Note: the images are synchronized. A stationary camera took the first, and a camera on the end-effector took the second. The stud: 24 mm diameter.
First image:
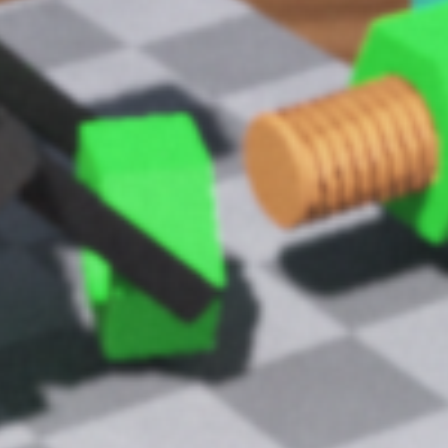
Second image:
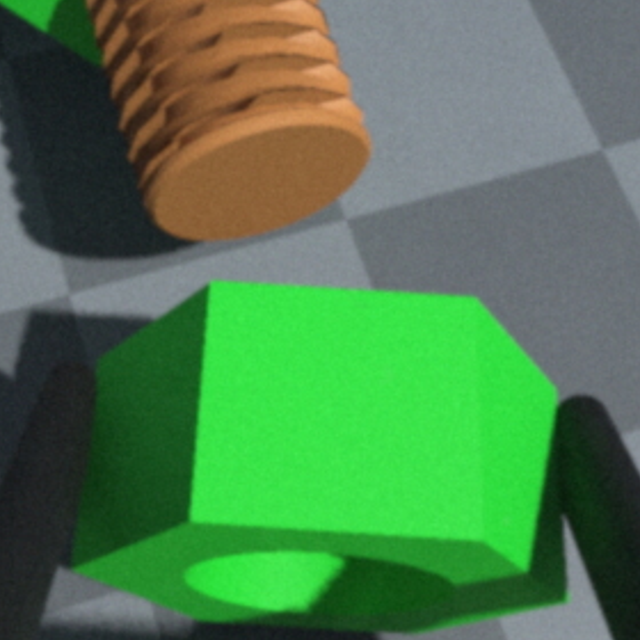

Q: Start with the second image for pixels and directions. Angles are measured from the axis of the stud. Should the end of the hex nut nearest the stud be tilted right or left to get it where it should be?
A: left
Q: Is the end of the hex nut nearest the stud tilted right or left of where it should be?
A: right
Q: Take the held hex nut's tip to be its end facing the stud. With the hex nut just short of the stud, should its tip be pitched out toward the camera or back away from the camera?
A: Out toward the camera
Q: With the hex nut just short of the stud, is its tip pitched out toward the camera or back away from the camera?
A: Back away from the camera
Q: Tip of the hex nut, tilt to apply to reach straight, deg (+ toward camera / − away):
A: 6°
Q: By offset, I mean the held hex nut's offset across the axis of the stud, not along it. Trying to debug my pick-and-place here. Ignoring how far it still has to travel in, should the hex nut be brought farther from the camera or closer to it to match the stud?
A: Closer
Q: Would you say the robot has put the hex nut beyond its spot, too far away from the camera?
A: Yes
